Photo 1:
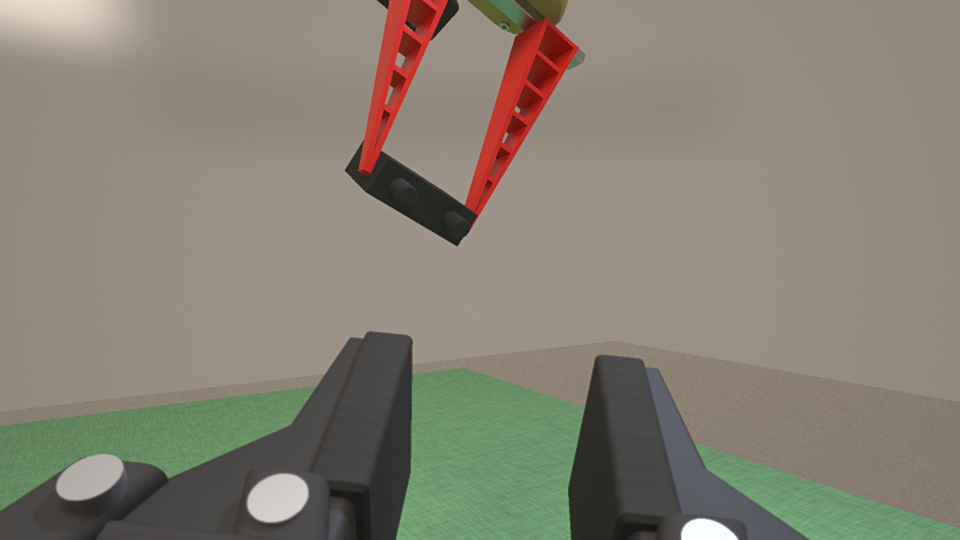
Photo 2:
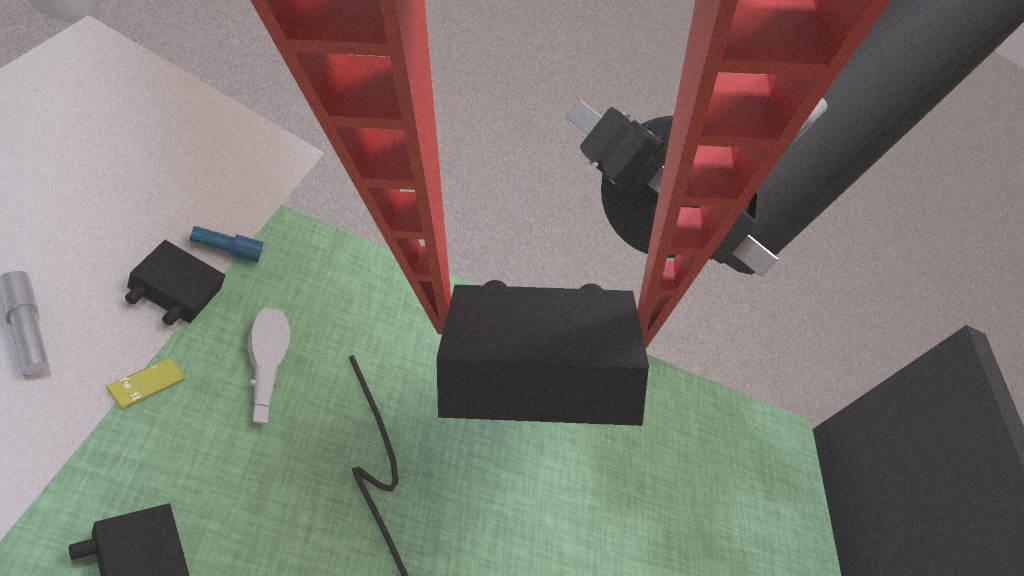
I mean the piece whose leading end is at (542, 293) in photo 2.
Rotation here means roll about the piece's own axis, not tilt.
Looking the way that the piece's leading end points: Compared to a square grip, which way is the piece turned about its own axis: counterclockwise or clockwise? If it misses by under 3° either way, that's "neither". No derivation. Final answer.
neither
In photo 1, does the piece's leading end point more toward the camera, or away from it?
toward
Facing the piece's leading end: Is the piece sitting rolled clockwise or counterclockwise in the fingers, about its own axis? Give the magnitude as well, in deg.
1° clockwise
